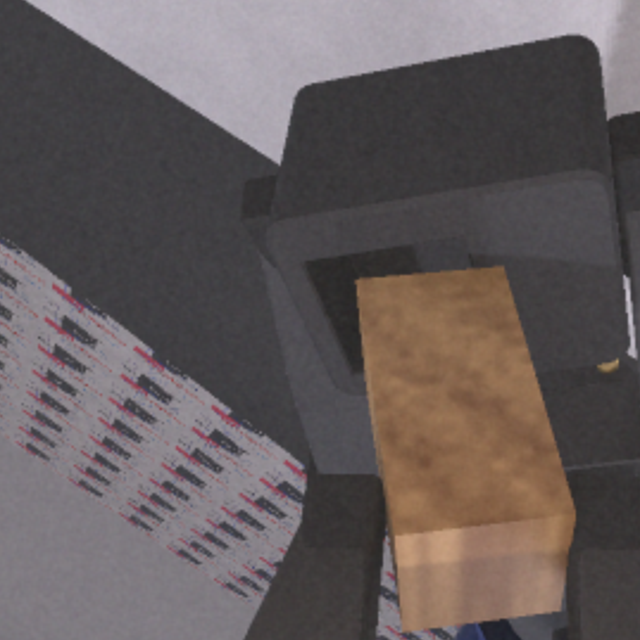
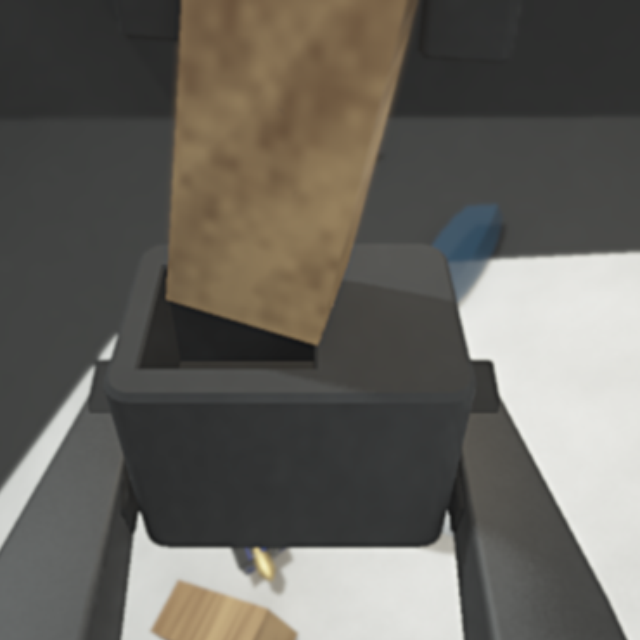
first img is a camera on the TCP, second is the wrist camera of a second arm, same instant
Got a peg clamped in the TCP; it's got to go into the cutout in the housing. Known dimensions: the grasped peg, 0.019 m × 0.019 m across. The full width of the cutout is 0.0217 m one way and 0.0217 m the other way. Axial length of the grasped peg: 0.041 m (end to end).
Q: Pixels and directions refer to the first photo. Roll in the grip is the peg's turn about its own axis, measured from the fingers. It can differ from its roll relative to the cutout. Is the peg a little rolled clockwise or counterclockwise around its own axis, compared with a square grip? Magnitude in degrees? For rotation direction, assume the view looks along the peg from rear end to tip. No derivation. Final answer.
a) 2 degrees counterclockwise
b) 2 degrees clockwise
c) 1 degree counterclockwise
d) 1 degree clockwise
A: b

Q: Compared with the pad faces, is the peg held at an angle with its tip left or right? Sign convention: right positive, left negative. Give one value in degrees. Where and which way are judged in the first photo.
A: -11

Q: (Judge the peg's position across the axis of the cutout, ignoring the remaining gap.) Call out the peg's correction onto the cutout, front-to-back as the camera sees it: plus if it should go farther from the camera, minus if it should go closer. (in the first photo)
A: +1.8 mm

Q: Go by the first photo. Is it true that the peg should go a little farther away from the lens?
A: Yes

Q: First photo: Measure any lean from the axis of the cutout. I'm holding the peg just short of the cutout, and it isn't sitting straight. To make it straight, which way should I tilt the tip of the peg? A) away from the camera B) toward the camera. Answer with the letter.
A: B

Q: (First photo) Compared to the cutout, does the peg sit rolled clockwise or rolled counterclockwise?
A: clockwise

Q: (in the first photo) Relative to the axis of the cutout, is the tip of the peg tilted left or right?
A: left

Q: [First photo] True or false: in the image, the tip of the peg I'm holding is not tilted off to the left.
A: False

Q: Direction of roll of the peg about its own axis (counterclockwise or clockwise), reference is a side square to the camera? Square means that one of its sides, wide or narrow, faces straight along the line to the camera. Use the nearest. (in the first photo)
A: clockwise
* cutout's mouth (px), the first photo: (404, 312)
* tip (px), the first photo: (431, 329)
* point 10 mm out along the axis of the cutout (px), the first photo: (400, 364)
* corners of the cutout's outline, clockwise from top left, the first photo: (303, 263), (463, 238), (495, 356), (353, 375)
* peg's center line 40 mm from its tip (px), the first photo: (482, 569)
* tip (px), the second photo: (263, 279)
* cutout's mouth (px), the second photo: (233, 312)
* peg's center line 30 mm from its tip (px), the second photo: (306, 30)
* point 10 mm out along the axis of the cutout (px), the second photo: (226, 247)
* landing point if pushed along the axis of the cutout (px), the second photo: (265, 310)
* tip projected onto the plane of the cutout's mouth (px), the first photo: (433, 305)
